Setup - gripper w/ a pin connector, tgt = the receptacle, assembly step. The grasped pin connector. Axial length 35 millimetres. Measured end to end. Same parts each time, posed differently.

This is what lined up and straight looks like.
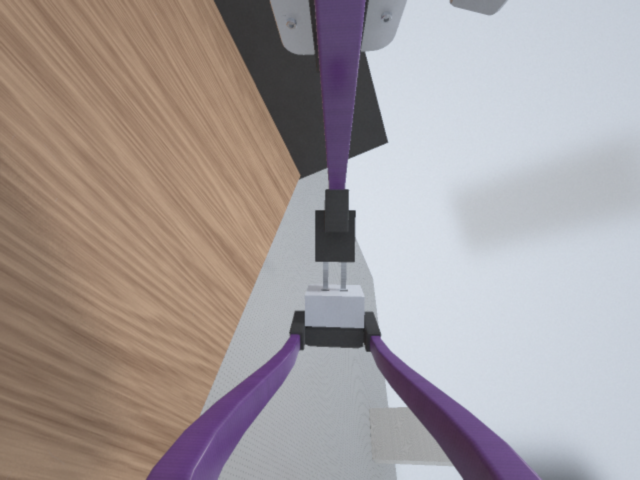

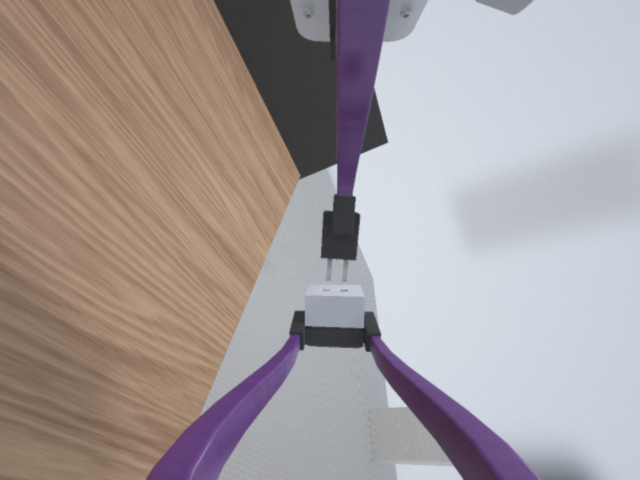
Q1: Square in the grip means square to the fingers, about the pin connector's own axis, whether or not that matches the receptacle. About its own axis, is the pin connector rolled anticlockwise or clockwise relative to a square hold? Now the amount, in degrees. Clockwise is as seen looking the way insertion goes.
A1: 0 degrees

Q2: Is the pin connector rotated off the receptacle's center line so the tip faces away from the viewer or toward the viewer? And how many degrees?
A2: 7 degrees away

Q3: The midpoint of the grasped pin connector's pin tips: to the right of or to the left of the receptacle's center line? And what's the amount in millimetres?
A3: 1 mm right

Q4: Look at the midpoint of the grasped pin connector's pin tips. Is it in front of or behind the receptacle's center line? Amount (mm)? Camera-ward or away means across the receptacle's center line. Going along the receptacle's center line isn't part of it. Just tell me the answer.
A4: 13 mm behind

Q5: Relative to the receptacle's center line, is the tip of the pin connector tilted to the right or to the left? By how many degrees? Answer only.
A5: 3 degrees left

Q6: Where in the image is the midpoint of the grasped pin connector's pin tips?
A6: (336, 280)

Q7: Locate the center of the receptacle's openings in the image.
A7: (334, 289)

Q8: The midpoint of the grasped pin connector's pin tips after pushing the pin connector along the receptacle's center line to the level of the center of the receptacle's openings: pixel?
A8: (336, 282)

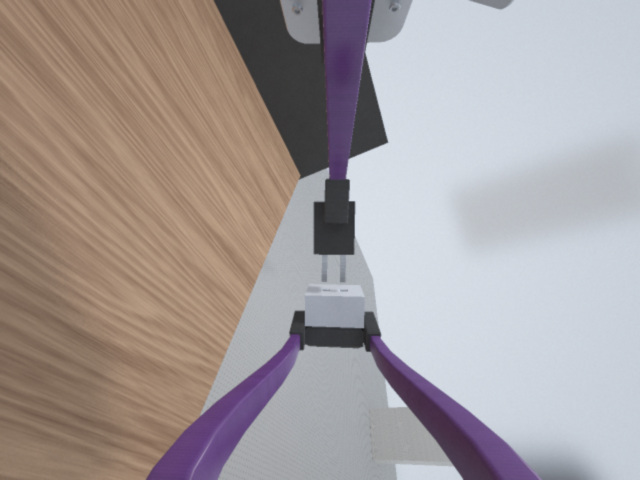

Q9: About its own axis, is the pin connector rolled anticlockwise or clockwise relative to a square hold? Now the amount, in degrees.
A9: 0 degrees

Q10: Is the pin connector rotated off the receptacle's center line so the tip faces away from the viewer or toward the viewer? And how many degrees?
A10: 0 degrees

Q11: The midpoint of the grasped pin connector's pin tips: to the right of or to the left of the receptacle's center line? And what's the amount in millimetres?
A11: 0 mm

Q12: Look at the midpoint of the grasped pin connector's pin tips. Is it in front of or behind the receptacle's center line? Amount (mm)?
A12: 2 mm in front

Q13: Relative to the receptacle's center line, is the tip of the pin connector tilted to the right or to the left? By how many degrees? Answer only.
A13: 0 degrees

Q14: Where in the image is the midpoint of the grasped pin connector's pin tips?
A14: (333, 281)

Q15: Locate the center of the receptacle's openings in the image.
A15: (334, 289)

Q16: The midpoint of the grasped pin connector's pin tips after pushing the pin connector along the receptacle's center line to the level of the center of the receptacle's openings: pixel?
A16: (333, 291)

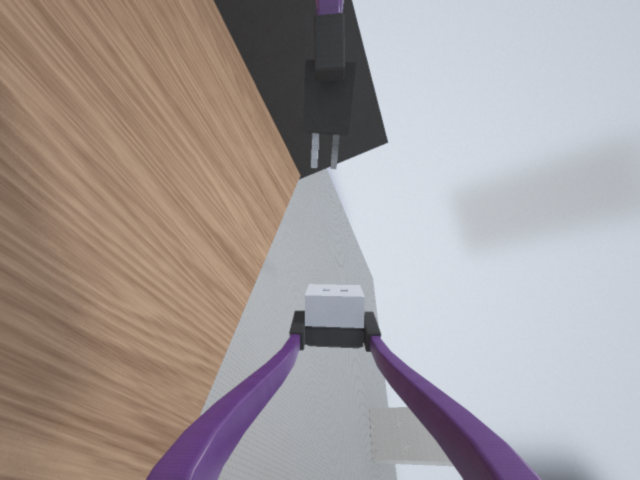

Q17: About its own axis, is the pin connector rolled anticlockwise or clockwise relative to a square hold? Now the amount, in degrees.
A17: 1 degree anticlockwise

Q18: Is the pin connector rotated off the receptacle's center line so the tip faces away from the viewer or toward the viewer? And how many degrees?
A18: 16 degrees away

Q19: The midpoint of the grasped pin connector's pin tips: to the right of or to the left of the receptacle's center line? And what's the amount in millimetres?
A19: 5 mm left

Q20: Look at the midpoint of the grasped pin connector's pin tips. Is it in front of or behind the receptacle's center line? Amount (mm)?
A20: 4 mm in front

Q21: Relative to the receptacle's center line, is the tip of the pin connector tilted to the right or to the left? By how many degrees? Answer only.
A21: 4 degrees left

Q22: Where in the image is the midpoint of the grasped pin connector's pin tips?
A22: (323, 168)

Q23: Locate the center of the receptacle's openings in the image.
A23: (334, 289)

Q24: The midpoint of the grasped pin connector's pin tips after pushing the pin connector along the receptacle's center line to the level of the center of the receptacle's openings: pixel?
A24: (323, 292)

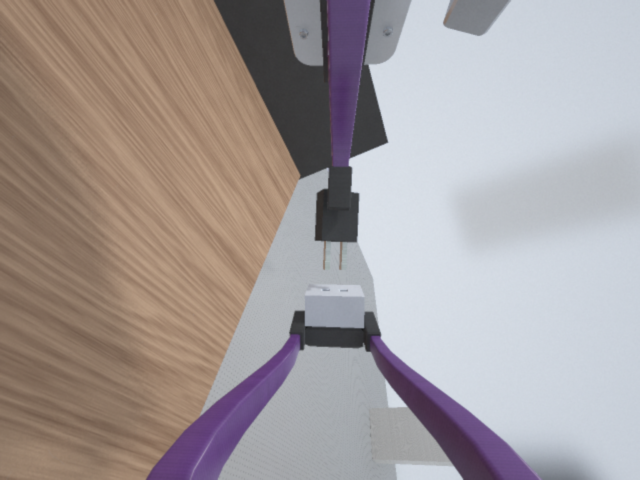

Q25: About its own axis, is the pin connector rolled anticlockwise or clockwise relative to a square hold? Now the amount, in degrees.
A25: 24 degrees anticlockwise

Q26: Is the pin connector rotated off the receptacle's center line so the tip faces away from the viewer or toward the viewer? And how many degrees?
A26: 7 degrees toward

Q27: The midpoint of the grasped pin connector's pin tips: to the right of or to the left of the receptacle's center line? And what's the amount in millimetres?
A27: 0 mm

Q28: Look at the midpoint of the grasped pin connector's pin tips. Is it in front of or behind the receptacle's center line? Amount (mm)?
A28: 0 mm

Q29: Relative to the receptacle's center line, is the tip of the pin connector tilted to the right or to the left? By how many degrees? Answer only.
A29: 2 degrees left

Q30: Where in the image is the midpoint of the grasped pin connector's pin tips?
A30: (334, 269)

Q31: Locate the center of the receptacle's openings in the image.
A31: (334, 289)

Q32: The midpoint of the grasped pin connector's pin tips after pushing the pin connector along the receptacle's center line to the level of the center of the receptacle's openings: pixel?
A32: (334, 289)

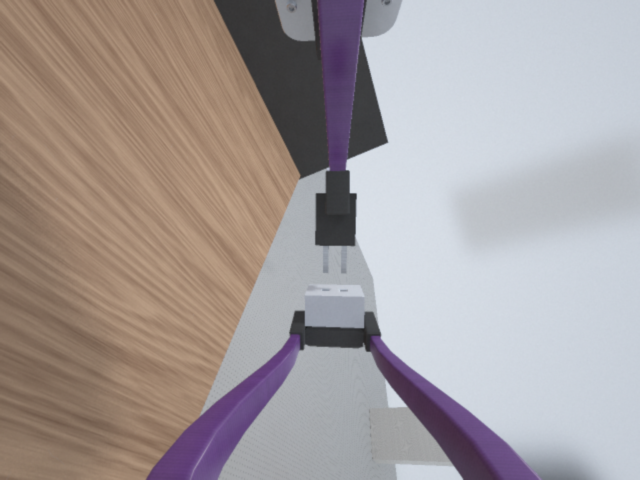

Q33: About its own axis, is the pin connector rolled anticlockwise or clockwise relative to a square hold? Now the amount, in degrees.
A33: 0 degrees

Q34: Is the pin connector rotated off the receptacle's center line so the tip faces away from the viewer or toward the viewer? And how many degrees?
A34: 0 degrees

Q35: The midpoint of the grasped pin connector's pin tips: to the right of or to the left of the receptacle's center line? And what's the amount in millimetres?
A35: 0 mm

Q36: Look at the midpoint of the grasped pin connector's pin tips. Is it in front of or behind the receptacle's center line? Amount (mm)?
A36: 0 mm

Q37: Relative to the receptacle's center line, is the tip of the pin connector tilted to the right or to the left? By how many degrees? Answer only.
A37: 0 degrees

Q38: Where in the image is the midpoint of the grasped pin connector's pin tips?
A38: (334, 272)

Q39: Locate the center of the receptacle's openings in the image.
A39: (334, 289)

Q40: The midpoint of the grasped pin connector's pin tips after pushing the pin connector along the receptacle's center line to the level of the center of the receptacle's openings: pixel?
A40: (334, 289)
